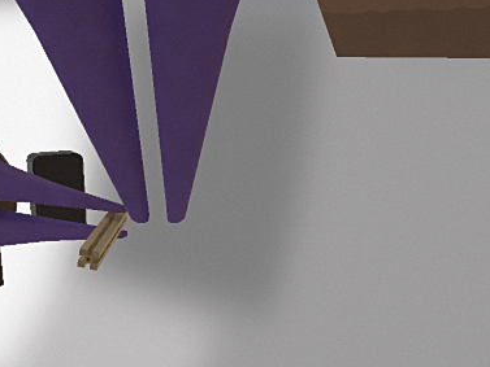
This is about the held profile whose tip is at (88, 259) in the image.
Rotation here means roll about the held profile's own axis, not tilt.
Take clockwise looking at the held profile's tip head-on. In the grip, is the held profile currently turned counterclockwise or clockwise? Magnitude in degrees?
Clockwise, 12°
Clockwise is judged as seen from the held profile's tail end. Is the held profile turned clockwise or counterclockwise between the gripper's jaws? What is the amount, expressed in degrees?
Counterclockwise, 12°
